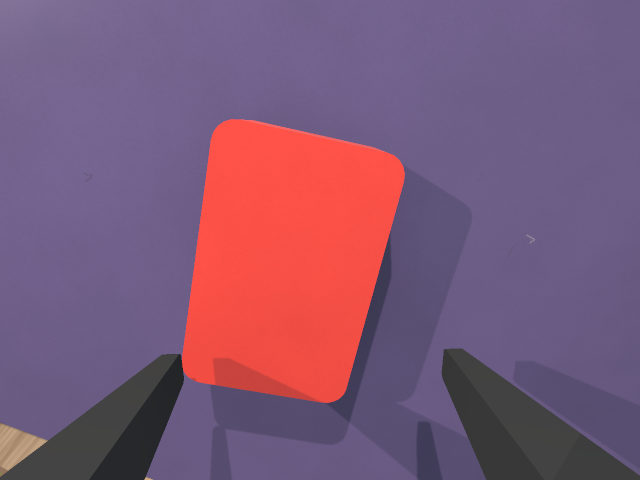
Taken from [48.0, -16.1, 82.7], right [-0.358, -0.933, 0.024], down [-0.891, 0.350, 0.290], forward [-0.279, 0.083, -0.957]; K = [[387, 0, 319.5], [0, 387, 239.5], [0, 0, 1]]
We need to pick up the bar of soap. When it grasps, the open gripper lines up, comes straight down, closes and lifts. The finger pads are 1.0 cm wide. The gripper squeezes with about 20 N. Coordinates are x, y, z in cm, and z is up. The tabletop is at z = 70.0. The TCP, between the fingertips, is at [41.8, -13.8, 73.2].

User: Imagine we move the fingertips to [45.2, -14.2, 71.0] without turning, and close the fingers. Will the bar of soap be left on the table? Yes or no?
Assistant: No

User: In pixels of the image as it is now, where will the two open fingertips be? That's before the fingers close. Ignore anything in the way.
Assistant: [168, 232] and [406, 229]

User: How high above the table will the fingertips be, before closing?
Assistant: 1.0 cm
